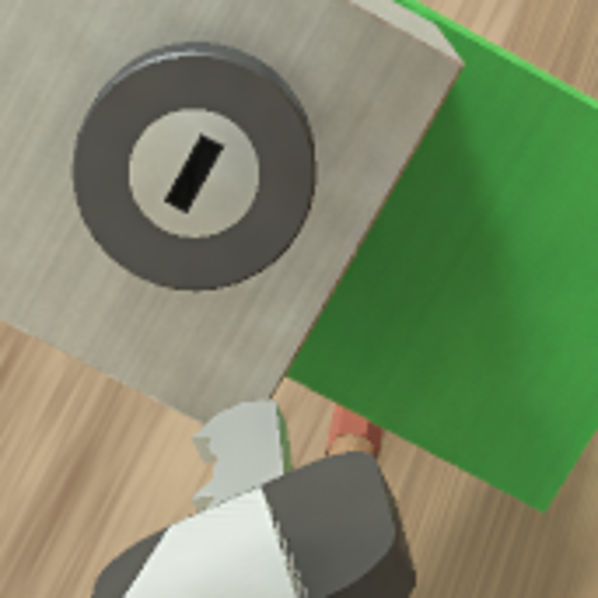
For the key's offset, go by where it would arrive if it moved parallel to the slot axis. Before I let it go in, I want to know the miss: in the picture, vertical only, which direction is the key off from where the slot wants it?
Down
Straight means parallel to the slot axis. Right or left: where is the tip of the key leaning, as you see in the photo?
left
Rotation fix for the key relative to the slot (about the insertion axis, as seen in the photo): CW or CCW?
CCW
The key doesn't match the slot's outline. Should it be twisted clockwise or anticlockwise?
anticlockwise
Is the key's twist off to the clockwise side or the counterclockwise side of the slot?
clockwise
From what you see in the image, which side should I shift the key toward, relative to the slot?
The left
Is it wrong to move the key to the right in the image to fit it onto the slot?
Yes
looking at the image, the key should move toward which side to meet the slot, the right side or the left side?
the left side
